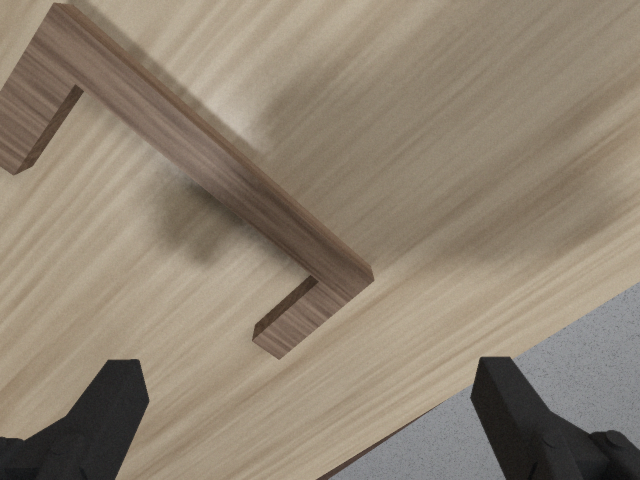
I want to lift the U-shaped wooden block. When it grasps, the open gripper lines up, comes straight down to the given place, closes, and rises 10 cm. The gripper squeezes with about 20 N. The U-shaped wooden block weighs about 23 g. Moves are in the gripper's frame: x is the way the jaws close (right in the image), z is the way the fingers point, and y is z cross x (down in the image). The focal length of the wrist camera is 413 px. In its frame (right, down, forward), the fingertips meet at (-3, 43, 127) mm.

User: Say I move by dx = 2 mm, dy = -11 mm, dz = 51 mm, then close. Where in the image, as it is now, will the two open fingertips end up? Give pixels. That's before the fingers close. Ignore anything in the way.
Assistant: (190, 265) and (439, 264)

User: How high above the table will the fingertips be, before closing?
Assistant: 6 mm

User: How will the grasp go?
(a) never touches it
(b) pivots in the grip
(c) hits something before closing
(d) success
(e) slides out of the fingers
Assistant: d

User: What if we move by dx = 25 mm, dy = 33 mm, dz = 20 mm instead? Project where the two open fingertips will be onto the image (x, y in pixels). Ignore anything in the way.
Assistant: (243, 403) and (503, 401)

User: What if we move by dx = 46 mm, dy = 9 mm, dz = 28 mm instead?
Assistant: (299, 342) and (564, 340)
